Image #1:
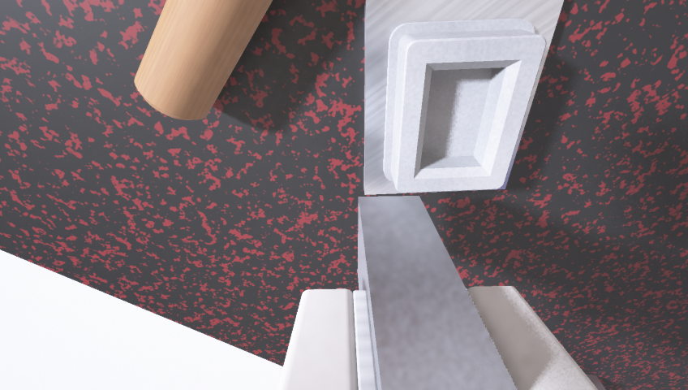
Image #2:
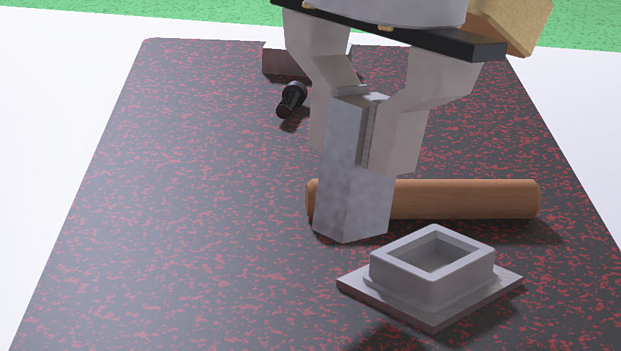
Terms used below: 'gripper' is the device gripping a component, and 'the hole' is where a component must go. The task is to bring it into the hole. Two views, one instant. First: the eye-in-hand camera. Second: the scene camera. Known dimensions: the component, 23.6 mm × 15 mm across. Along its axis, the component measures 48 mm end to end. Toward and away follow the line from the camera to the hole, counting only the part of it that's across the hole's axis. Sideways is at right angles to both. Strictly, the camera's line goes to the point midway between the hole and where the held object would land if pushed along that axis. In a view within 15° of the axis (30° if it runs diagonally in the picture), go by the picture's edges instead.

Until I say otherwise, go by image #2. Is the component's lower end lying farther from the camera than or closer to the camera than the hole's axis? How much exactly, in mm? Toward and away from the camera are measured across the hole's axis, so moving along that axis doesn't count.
9.0 mm closer
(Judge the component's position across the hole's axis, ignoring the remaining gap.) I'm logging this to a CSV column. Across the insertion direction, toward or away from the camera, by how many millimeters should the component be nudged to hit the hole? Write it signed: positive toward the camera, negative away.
-9.0
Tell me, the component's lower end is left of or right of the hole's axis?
left
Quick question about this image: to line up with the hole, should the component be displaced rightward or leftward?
It should be displaced rightward.
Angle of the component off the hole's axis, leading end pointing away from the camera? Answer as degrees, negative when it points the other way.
-6.4
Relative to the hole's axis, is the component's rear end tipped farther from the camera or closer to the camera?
farther
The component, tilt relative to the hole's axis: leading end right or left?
left
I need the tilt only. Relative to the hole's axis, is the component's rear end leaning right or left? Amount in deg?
4.6° right
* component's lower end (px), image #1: (386, 236)
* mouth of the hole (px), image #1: (461, 125)
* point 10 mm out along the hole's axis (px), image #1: (477, 143)
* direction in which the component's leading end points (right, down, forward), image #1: [-0.01, -0.45, 0.89]
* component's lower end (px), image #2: (349, 231)
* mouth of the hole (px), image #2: (433, 250)
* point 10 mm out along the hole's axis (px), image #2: (435, 226)
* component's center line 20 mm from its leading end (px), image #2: (357, 178)
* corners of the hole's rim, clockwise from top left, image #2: (393, 253), (436, 233), (472, 248), (429, 270)
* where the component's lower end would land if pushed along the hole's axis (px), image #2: (348, 255)
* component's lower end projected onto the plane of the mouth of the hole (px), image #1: (381, 213)
